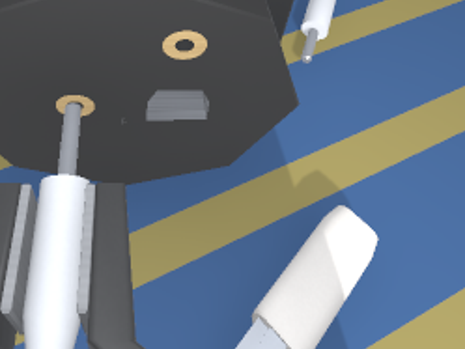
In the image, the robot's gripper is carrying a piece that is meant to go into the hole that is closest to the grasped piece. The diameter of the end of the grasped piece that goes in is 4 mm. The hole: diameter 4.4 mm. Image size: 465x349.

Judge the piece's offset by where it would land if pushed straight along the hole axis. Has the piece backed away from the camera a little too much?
No

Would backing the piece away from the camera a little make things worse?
No

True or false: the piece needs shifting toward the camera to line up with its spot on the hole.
False

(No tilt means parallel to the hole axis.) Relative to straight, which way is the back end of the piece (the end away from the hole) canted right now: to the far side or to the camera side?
Far side
